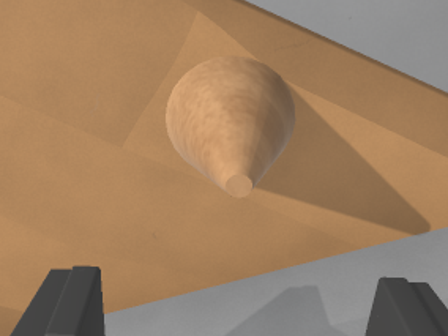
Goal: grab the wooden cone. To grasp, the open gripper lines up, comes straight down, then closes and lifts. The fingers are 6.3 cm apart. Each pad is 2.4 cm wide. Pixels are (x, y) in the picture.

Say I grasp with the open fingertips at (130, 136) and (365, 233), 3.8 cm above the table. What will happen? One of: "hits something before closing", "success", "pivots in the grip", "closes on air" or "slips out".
success
